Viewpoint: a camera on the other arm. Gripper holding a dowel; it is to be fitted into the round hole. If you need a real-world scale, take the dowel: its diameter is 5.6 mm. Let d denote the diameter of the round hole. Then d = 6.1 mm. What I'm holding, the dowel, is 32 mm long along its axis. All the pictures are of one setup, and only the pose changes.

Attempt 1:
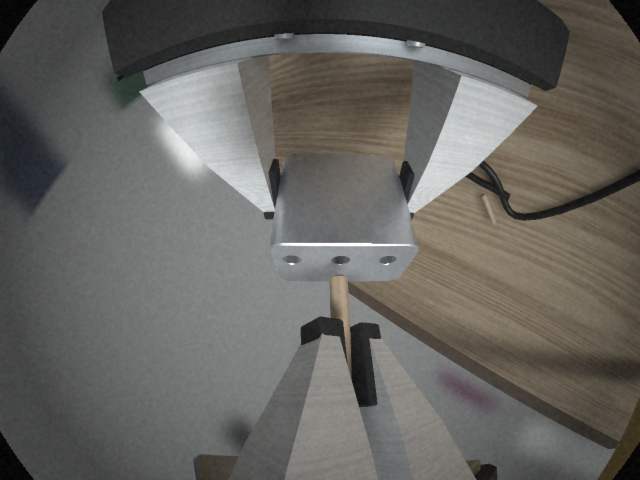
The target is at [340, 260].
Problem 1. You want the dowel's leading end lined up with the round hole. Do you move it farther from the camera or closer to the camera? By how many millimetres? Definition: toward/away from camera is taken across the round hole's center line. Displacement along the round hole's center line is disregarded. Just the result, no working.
Farther, 2.8 mm
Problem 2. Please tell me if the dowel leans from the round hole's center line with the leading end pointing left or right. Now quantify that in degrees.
Left, 1 degree
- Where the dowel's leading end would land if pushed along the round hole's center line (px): [337, 256]
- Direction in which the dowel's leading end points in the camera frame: [-0.01, -0.88, 0.48]

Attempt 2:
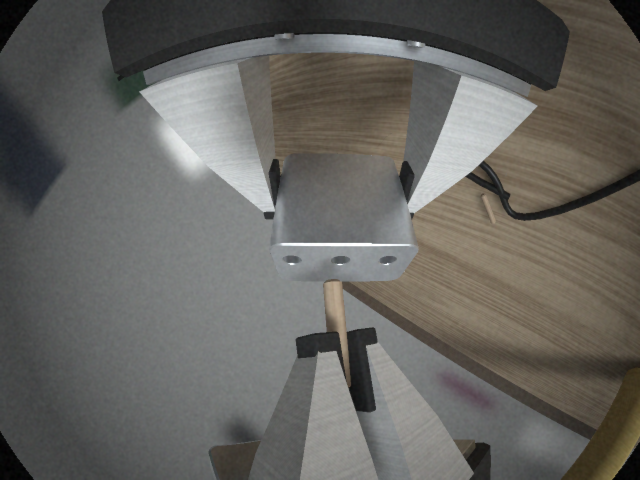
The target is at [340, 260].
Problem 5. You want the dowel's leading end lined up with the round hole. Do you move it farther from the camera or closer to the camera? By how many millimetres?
Farther, 6.0 mm
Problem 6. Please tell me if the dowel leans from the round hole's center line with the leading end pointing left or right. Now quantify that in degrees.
Left, 4 degrees
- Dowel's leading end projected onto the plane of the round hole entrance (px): [331, 251]
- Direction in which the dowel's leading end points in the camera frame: [-0.07, -0.93, 0.37]

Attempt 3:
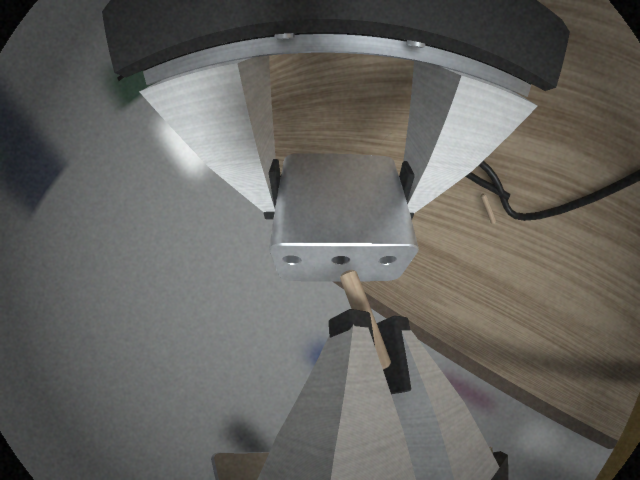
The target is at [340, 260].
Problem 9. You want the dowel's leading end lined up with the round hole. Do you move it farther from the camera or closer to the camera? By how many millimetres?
Farther, 2.5 mm
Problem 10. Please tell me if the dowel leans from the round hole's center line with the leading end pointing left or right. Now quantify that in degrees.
Left, 18 degrees
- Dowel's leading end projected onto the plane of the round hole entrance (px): [346, 256]
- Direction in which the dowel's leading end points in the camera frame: [-0.32, -0.88, 0.36]

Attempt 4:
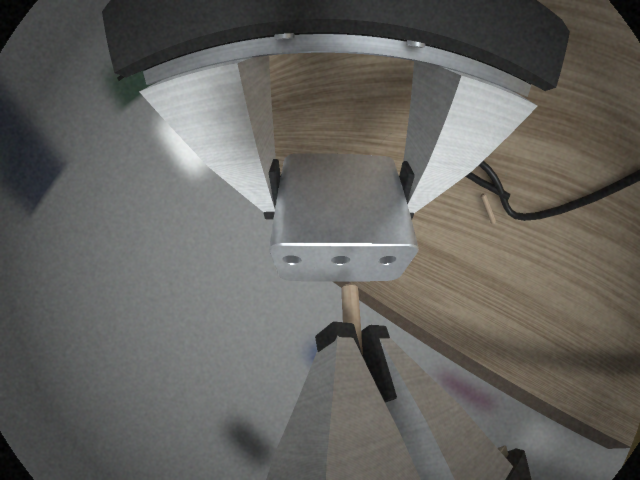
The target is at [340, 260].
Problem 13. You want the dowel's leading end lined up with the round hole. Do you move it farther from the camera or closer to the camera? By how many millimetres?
Closer, 3.8 mm
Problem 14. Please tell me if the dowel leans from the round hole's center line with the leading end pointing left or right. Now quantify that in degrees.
Left, 1 degree
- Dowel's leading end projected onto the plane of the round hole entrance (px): [348, 265]
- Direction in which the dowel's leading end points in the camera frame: [-0.01, -0.84, 0.54]

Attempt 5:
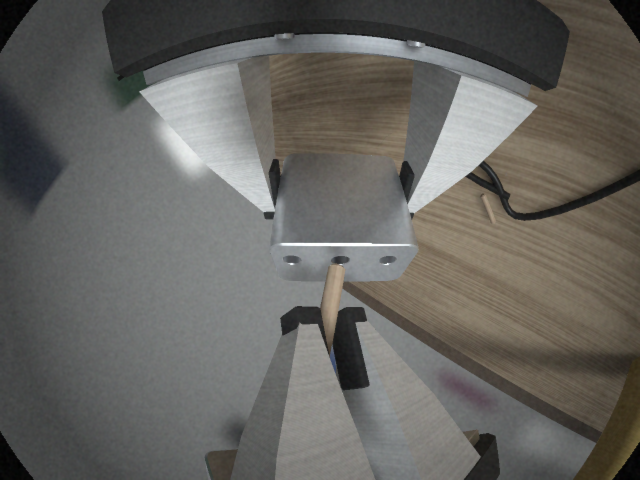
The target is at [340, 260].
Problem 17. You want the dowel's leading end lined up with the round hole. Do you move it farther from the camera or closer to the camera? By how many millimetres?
Farther, 1.7 mm
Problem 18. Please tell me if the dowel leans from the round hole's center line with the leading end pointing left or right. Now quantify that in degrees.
Right, 11 degrees
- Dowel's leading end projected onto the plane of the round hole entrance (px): [337, 258]
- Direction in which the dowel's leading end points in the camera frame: [0.19, -0.87, 0.46]

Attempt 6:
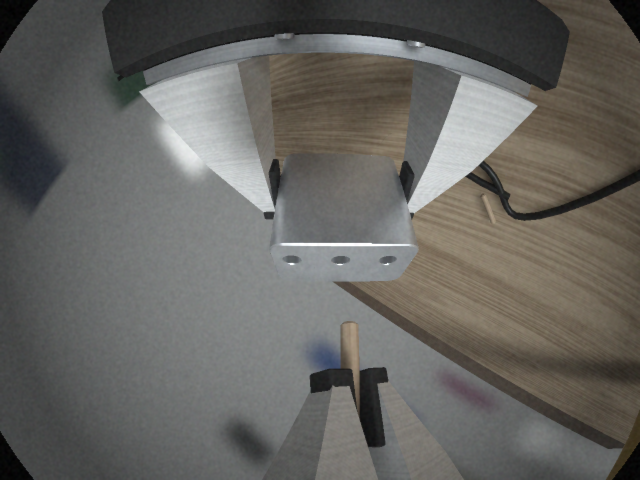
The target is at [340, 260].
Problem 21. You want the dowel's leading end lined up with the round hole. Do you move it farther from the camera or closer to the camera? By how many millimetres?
Closer, 3.0 mm
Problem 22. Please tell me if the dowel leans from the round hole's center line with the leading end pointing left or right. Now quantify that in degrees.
Right, 1 degree
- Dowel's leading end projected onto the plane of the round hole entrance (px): [346, 264]
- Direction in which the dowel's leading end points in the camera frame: [0.02, -0.83, 0.56]

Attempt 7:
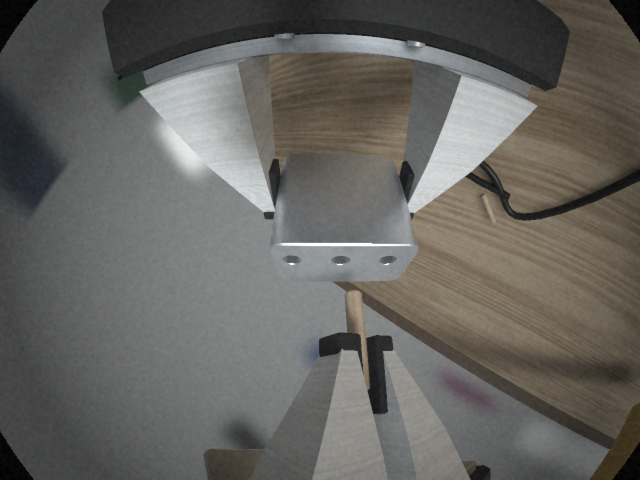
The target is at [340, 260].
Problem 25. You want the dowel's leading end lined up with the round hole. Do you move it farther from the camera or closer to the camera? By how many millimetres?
Closer, 3.2 mm
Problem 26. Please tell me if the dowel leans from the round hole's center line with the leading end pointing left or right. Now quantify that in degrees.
Left, 2 degrees
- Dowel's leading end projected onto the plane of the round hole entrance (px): [351, 264]
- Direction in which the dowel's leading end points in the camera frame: [-0.03, -0.83, 0.56]

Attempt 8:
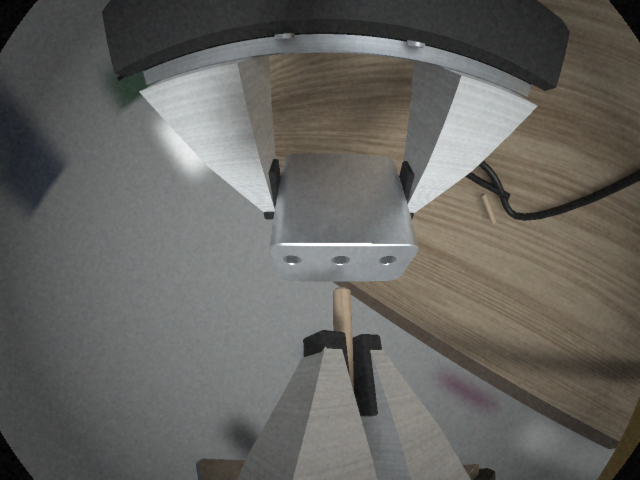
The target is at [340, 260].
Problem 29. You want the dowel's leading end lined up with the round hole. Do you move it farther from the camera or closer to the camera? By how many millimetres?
0.0 mm
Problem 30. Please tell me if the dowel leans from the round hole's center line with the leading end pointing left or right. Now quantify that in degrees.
0 degrees
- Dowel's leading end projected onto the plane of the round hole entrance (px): [340, 260]
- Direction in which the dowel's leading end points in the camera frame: [0.00, -0.85, 0.53]
